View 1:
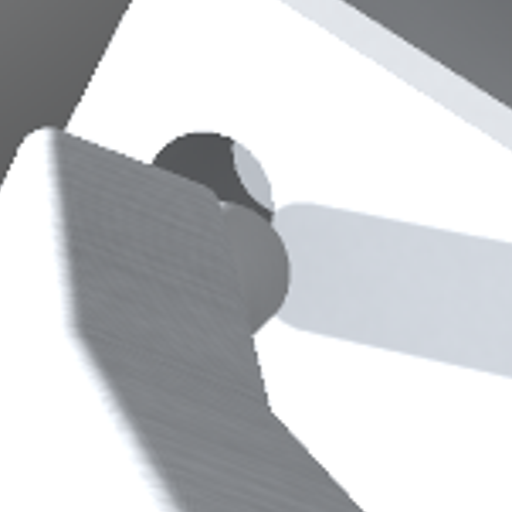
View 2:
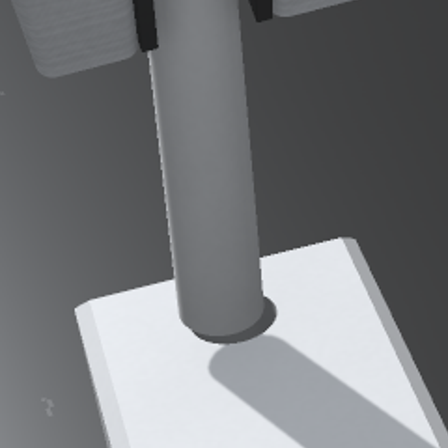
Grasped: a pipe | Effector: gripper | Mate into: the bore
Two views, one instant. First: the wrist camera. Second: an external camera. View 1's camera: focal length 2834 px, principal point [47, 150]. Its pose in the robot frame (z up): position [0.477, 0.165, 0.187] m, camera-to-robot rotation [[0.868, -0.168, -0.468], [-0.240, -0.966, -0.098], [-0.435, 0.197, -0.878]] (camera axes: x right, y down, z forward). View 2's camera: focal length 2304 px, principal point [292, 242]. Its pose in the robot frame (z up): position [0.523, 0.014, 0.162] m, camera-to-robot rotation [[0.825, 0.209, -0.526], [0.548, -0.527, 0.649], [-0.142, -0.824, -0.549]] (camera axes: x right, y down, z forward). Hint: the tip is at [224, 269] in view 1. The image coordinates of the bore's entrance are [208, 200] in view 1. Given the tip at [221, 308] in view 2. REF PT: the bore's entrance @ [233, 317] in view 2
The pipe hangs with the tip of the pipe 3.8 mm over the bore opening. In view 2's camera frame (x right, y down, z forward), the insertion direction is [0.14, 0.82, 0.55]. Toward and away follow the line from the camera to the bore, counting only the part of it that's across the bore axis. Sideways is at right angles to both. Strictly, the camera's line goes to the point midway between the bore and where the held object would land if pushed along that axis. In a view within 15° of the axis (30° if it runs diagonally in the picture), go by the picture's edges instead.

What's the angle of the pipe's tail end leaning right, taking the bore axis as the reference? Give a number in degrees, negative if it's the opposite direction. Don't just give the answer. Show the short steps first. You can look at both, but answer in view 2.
Tip at [221, 308]
30 mm back along its center line: [192, 23]
If it were straight, that would be at [163, 13]
The difference has a component of 26.6 px right
At about 12.25 px/mm, that's 26.6 / 12.25 = 2.2 mm
Its tail end leans asin(2.2 / 30) = 4° that way, so its tip points left
=> 4
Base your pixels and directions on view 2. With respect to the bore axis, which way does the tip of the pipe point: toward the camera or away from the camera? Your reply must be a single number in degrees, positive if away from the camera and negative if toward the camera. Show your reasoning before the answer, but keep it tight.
Tip at [221, 308]
30 mm back along its center line: [192, 23]
If it were straight, that would be at [163, 13]
The difference has a component of 13.5 px toward the camera
At about 5.65 px/mm, that's 13.5 / 5.65 = 2.4 mm
Its tail end leans asin(2.4 / 30) = 5° that way, so its tip points away from the camera
=> 5
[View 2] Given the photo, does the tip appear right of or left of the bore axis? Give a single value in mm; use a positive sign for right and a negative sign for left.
-0.9
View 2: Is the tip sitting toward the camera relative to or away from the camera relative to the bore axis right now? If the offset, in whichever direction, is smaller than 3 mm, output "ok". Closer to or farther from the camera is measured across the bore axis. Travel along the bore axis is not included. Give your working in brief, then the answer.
View 2: tip at [221, 308], bore at [233, 317]
View 1: tip at [224, 269], bore at [208, 200]
Let g be the gap along the axis, d the offset away from view 2's camera, and s the offset to the right in view 2
s ≈ -0.9 mm
In view 2 it looks 1.0 mm out along the axis: 0.82 g + 0.57 d = 1.0
In view 1 it looks 3.8 mm across the axis (down is positive): -0.91 d - 0.41 s = 3.8
Solving: g = 3.8 mm, d = -3.8 mm
=> toward
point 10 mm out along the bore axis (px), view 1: [137, 240]
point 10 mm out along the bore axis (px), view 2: [215, 227]
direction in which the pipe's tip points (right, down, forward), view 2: [0.06, 0.79, 0.61]
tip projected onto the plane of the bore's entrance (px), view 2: [227, 342]
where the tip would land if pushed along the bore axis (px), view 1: [249, 253]
